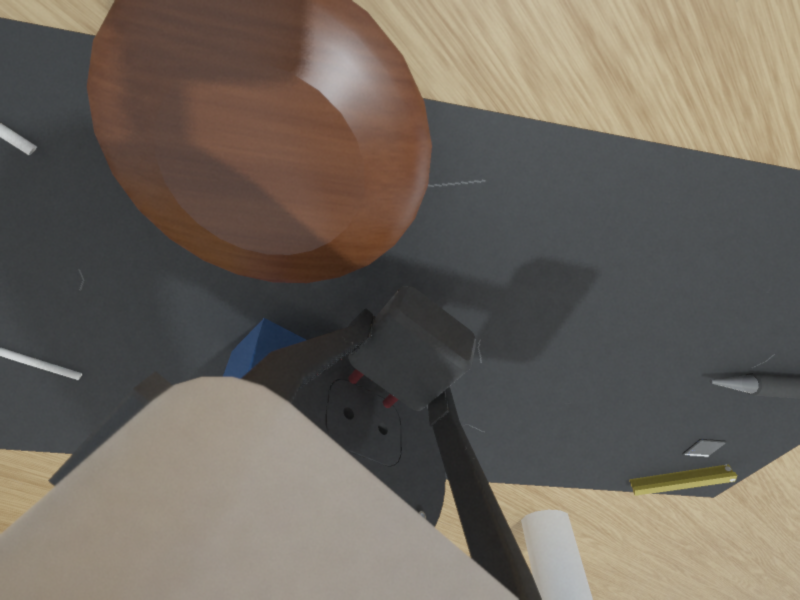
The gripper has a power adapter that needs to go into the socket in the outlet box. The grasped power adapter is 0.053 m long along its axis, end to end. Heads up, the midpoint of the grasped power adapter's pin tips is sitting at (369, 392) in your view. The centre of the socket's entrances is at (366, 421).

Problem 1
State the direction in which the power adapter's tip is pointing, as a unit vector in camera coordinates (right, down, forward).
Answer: [-0.55, 0.63, 0.56]
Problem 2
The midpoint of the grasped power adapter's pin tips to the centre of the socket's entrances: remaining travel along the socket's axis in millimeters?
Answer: 3 mm
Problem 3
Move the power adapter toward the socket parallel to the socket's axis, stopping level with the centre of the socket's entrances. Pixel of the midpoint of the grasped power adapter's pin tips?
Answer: (365, 395)
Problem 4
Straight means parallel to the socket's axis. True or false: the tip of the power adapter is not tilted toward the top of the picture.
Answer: True
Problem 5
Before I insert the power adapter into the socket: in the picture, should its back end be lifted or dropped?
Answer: Dropped
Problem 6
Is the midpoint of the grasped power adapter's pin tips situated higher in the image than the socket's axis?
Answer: Yes
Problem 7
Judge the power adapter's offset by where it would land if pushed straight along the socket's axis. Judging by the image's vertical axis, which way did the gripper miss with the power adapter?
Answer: Up
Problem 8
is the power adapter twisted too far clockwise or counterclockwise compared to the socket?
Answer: clockwise
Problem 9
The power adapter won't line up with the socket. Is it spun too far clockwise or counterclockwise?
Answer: It's spun 20° too far clockwise.
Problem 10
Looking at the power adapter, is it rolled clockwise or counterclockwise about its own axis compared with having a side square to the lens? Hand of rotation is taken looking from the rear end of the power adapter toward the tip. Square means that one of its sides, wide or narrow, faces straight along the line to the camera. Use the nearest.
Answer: Counterclockwise
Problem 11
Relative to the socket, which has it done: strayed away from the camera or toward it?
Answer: away
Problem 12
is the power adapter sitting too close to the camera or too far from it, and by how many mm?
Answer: too far from the camera, 9 mm
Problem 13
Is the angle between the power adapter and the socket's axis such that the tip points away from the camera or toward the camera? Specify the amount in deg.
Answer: Away, 6 degrees
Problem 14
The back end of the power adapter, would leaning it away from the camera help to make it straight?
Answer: Yes
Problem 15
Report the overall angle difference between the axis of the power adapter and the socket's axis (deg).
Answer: 9 degrees
